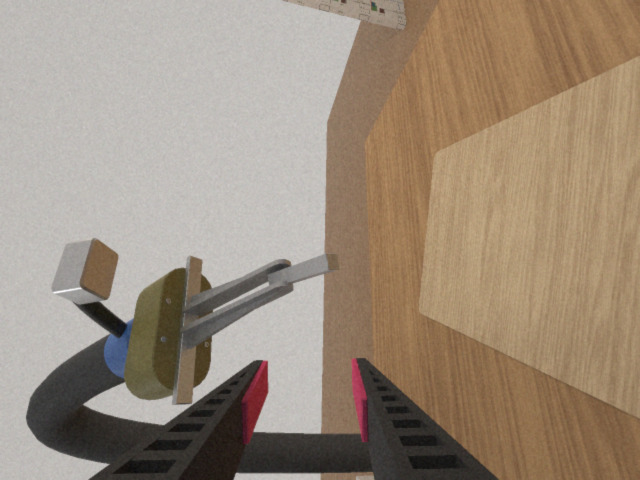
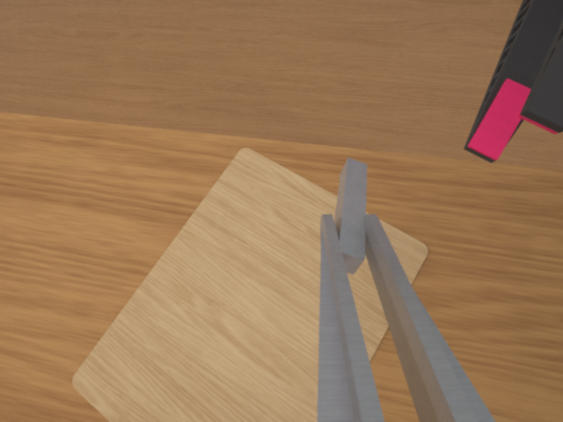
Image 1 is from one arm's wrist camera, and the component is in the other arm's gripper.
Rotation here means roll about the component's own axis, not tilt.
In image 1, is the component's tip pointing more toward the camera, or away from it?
Toward
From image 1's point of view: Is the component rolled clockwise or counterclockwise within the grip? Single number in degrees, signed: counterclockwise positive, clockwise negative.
+15
